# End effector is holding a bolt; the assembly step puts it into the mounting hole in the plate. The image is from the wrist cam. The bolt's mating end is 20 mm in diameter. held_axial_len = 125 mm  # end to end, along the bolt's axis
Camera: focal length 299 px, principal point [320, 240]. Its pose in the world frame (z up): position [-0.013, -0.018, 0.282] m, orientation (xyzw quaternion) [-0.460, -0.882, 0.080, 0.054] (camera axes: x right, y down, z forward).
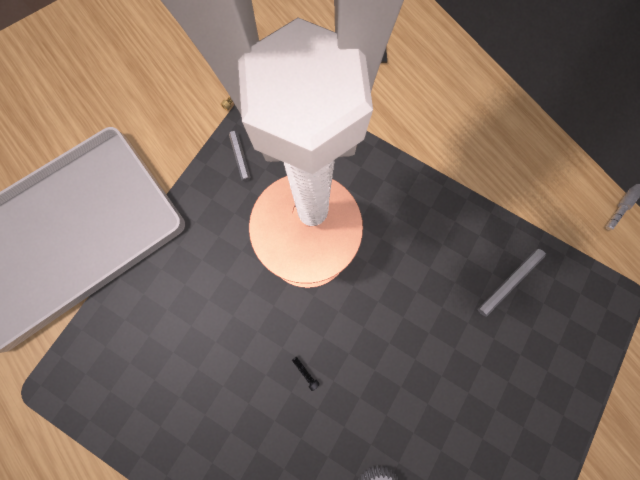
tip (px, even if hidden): [312, 211]
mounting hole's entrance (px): [307, 212]
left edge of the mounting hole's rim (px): [292, 212]
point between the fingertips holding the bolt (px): [310, 154]
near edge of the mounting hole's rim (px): [308, 226]
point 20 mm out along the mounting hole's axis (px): [307, 203]
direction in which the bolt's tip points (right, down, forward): [-0.01, 0.16, 0.99]
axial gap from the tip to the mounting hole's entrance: 15.0 mm
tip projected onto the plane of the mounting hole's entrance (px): [312, 217]
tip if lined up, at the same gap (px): [307, 205]

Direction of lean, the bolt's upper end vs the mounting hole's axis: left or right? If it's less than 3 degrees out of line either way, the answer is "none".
none

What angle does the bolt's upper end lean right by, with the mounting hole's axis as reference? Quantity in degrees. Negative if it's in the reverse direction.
-1

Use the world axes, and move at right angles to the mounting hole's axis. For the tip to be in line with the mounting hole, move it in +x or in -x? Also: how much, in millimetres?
1.5 mm -x

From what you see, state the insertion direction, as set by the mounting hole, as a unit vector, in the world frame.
[0.00, 0.00, -1.00]

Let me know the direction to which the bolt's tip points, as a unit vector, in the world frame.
[-0.03, 0.00, -1.00]

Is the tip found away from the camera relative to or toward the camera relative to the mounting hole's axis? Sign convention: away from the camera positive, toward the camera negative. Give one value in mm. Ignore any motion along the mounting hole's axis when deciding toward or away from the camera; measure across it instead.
-4.3

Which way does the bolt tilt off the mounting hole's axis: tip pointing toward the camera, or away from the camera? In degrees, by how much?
2 degrees away

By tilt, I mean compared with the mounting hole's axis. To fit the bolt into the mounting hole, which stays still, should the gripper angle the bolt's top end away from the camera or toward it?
Angle the top end 2 degrees away from the camera.

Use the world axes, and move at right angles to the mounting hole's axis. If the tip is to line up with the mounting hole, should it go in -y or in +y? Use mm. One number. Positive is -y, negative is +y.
5.1
